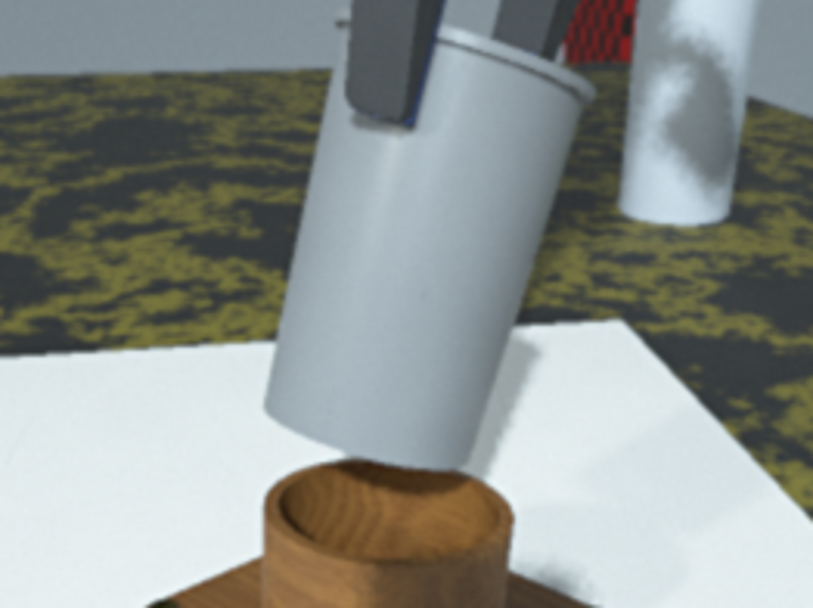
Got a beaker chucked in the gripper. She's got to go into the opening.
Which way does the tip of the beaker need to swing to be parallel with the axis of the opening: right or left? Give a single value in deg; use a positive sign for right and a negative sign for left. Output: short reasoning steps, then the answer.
Tip at (368,430)
50 mm back along its center line: (431,193)
If it were straight, that would be at (381,186)
The difference has a component of 50.1 px right
At about 5.14 px/mm, that's 50.1 / 5.14 = 9.7 mm
Its back end leans asin(9.7 / 50) = 11° that way, so its tip points left
Answer: 11

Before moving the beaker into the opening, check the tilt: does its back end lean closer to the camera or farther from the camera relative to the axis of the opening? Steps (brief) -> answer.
If it were straight, the beaker would be seen about 69° from end-on
It's seen about 76° from end-on
Its back end leans 76 - 69 = 7° farther from the camera, so its tip points closer to the camera
Answer: Farther

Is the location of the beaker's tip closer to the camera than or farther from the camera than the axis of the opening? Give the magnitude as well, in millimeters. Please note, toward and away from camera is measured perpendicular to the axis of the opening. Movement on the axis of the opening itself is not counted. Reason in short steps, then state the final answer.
Tip at (368,430), opening at (390,506)
Gap along the axis ≈ 16.3 mm
Pushed straight in, it lands at (364,499)
Its miss has a component of 5.2 px farther from the camera
Scale that way ≈ 1.94 px/mm
Offset = 5.2 / 1.94 = 2.7 mm
Answer: 2.7 mm farther
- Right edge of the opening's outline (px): (499,512)
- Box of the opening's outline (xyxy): [278, 462, 499, 558]
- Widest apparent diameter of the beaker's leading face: 214 px
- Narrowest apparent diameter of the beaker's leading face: 51 px
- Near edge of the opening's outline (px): (388,558)
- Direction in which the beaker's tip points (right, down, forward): [-0.27, 0.92, 0.29]
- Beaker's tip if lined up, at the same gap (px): (394,436)
